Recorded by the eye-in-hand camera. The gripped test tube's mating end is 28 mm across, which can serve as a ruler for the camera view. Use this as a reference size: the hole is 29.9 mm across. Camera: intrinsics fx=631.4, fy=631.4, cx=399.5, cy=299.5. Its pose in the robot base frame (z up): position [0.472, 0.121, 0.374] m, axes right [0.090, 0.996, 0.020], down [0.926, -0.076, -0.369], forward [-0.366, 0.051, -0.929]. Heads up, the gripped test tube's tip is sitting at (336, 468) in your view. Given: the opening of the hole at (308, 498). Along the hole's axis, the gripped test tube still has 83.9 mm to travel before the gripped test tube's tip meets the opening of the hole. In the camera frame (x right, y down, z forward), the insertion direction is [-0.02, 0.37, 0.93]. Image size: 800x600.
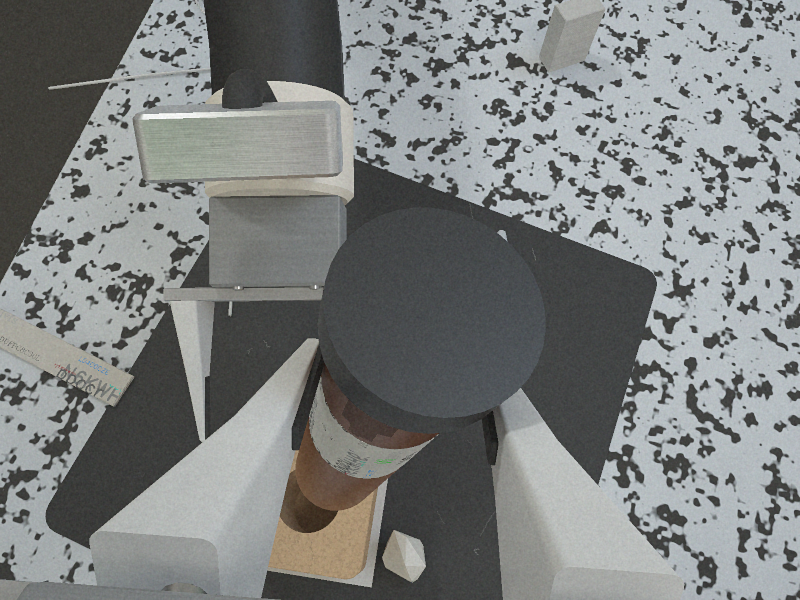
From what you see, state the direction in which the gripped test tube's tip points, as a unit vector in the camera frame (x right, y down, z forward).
[-0.20, 0.41, 0.89]
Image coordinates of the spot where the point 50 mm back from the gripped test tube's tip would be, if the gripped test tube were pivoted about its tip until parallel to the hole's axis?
(322, 445)
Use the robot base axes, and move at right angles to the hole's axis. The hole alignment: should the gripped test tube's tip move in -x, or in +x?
+x
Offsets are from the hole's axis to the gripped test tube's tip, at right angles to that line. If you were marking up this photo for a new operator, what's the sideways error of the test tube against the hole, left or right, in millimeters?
Right, 19 mm
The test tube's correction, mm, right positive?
-19 mm
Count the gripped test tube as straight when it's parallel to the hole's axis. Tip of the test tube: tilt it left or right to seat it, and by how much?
Right by 10°
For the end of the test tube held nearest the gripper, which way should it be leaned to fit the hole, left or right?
left
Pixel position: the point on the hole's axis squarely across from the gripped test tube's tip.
(280, 479)
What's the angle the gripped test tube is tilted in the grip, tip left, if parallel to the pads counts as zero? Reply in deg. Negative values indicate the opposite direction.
10
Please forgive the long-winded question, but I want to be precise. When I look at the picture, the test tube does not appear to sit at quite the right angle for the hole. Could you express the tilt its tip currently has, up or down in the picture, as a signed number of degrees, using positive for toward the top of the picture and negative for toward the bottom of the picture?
-3°
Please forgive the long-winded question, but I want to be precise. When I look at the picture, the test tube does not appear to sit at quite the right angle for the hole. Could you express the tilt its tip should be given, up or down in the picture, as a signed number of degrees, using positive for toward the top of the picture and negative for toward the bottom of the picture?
+3°
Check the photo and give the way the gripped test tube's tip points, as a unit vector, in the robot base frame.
[0.04, -0.18, -0.98]
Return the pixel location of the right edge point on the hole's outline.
(340, 498)
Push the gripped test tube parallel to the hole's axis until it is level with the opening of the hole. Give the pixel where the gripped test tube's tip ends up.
(349, 490)
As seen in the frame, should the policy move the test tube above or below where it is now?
Below
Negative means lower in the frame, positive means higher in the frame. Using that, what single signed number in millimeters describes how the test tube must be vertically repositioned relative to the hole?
-4 mm
